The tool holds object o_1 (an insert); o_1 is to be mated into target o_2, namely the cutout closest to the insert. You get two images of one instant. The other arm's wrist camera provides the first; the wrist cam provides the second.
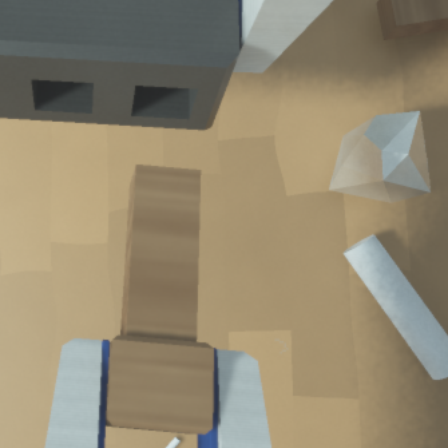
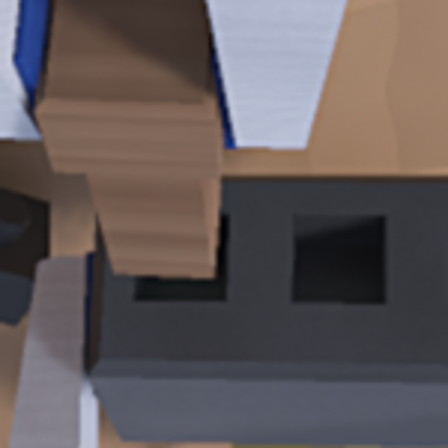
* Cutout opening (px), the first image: (163, 103)
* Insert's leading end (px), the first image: (163, 178)
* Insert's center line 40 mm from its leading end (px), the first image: (154, 385)
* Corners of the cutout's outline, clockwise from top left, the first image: (135, 85), (198, 89), (189, 119), (130, 116)
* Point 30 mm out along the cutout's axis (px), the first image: (160, 235)
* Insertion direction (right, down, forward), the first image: [0.07, -0.92, 0.39]
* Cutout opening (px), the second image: (181, 257)
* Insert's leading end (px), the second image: (167, 229)
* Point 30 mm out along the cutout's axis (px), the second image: (161, 173)
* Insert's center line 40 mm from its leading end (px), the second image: (138, 70)
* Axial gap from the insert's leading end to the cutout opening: 19.0 mm
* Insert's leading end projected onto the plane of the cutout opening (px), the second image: (180, 278)
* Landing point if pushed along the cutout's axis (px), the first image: (165, 95)

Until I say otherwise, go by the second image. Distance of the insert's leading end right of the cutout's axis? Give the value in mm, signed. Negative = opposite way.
-0.9

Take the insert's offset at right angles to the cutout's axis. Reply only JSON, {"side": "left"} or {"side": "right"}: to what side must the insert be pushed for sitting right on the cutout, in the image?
{"side": "right"}

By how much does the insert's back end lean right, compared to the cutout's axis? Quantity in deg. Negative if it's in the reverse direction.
1.7

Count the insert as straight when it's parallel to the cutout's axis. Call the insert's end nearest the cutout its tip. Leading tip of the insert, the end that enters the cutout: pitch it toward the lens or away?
Away

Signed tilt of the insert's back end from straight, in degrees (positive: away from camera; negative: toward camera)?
+3.0°

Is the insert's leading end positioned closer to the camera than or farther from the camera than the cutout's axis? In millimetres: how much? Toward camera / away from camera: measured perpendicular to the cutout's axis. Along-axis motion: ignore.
Closer, 2.9 mm
